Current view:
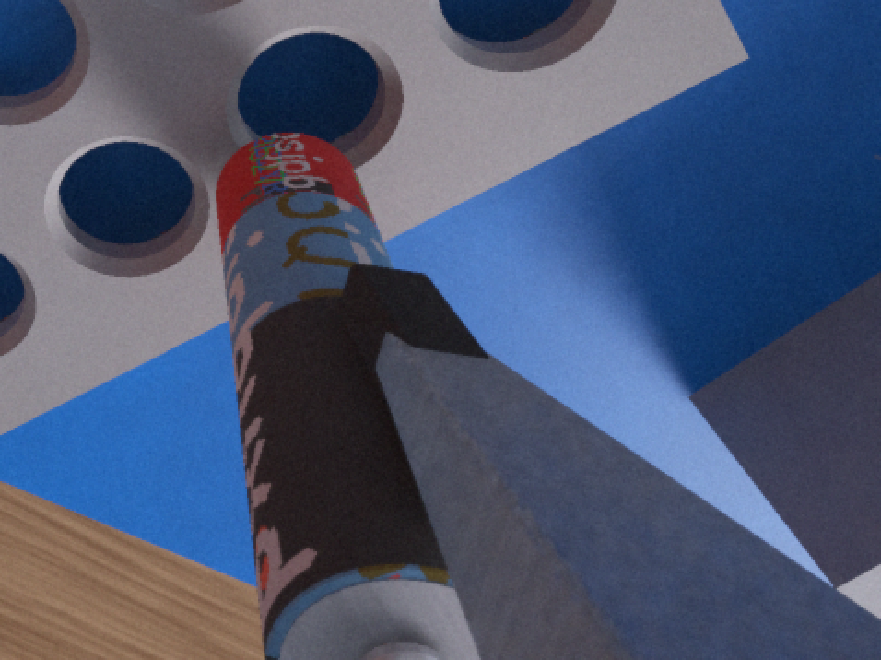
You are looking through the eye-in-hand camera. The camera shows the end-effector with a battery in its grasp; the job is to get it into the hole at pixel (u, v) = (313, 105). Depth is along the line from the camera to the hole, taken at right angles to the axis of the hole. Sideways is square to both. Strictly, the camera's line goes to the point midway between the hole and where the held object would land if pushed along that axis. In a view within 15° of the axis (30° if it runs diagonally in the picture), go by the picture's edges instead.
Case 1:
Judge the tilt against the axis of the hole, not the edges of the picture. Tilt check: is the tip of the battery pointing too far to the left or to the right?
right

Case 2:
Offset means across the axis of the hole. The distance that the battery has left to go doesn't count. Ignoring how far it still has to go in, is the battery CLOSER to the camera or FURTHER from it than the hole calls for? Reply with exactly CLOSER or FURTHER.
FURTHER

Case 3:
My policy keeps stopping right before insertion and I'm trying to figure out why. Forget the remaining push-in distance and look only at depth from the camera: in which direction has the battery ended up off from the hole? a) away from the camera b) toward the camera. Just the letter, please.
a

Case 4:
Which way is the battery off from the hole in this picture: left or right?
left

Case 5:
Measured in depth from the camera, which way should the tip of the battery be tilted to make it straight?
Toward the camera
